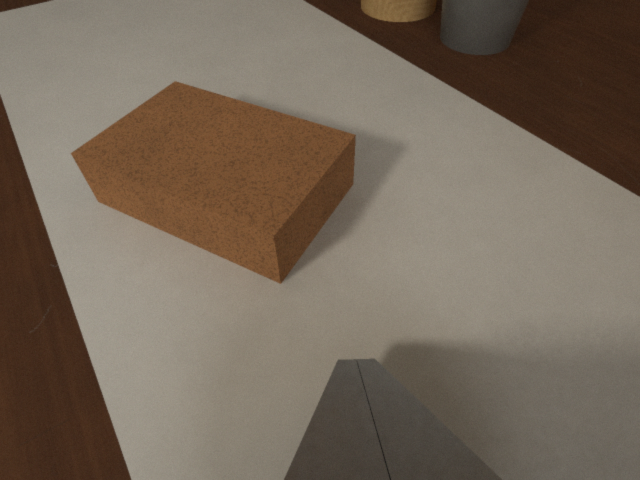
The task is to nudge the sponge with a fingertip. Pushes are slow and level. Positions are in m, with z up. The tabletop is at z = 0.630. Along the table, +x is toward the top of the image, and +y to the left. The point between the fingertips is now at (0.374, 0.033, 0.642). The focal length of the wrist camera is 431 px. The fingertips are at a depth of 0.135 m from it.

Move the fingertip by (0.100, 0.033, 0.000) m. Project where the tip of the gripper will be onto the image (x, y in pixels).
(274, 176)

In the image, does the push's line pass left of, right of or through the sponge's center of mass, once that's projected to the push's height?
Right of it

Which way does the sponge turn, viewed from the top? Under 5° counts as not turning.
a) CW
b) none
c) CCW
c
